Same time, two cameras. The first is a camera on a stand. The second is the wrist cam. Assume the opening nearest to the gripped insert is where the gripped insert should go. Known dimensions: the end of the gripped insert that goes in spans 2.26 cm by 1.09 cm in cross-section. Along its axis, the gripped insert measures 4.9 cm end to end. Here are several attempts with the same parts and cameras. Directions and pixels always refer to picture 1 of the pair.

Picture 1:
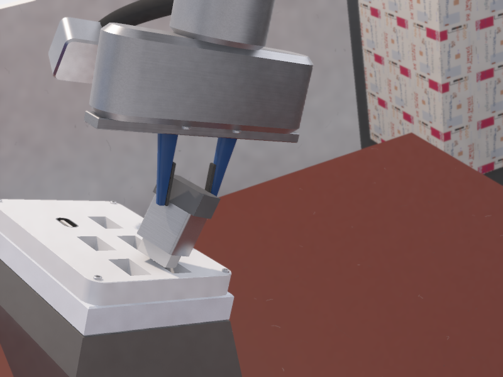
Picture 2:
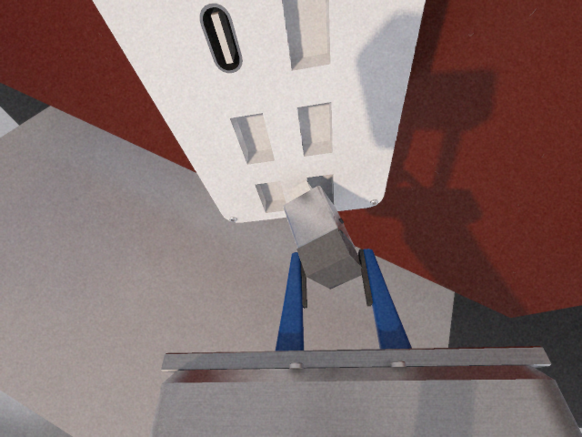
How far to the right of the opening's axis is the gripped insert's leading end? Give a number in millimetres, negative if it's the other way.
-9.0

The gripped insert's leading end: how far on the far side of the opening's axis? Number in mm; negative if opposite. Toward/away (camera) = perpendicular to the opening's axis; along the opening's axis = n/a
-3.0

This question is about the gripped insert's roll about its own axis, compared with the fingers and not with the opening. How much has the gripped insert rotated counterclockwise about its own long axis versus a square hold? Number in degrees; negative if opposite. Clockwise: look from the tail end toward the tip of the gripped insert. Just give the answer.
22

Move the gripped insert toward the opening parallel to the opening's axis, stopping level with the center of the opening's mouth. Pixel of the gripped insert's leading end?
(155, 263)

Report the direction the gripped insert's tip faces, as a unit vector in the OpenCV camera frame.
[-0.44, 0.90, 0.09]

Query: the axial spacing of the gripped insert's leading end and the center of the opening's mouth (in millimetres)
2.9 mm

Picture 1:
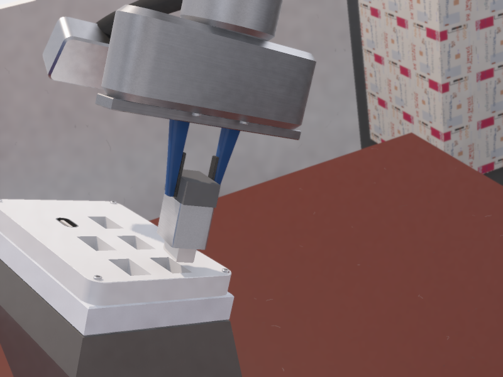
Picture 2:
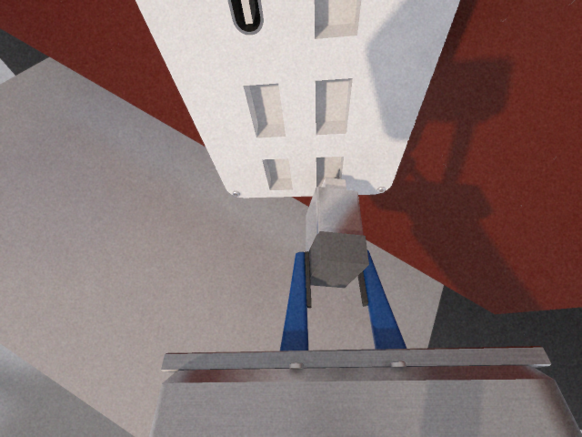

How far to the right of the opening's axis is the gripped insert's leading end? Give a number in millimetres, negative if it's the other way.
3.3

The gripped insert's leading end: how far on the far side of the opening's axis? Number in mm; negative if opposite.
-4.3

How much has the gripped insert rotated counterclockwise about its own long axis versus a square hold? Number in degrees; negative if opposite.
-13

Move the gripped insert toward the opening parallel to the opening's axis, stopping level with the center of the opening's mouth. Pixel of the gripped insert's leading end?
(175, 268)

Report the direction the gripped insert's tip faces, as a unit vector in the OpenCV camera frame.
[-0.21, 0.96, 0.20]

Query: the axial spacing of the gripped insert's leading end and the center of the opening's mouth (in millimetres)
7.7 mm

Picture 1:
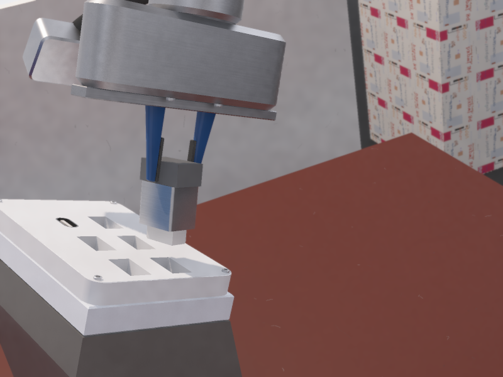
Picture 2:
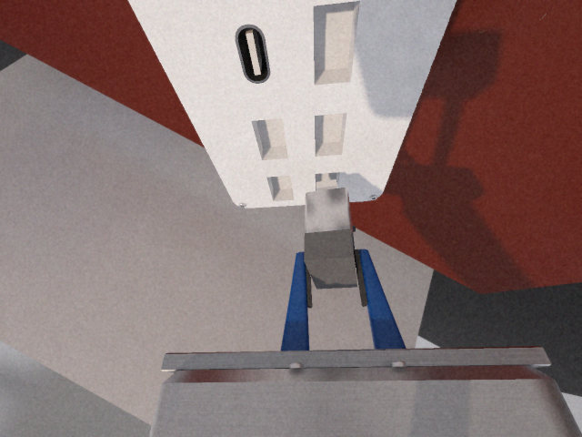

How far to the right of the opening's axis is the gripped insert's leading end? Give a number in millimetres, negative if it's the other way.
-5.6

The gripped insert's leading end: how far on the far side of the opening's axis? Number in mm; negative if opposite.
7.1

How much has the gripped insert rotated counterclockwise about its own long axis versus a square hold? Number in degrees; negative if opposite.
9

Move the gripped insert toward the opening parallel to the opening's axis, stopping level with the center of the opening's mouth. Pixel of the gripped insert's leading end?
(162, 259)

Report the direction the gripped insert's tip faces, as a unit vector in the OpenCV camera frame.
[-0.09, 0.99, 0.14]

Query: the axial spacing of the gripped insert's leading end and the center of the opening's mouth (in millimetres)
11.9 mm
